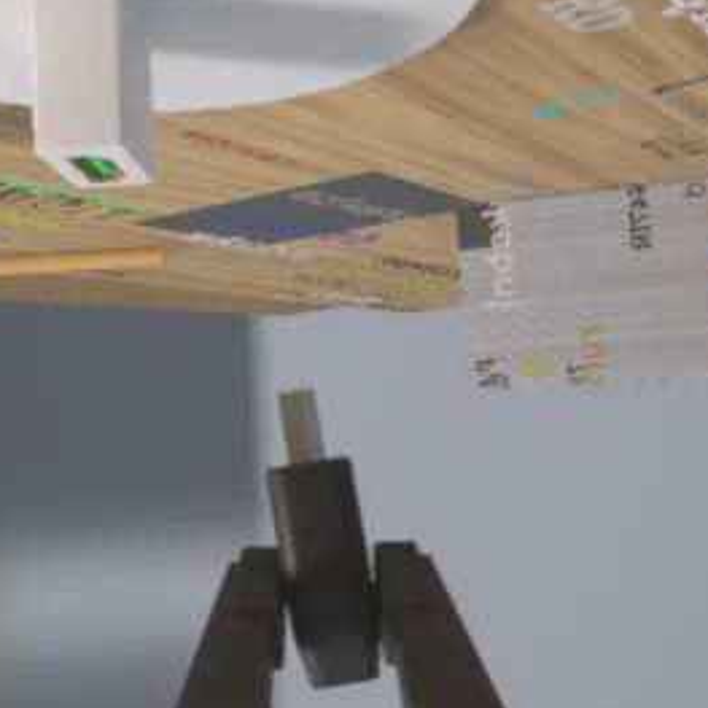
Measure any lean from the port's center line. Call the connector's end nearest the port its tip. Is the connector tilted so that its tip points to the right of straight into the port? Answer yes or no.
no

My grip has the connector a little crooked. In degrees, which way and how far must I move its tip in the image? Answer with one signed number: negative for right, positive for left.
-6°

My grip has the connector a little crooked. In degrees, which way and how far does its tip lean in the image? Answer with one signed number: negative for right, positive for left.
6°

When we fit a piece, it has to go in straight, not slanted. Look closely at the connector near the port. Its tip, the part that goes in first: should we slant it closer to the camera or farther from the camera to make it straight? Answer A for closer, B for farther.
A

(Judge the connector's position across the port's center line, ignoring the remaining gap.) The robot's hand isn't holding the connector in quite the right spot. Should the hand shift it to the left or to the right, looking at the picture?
It should shift it to the left.

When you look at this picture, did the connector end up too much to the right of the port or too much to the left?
right

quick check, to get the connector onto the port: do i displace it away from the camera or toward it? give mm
away from the camera, 20.6 mm
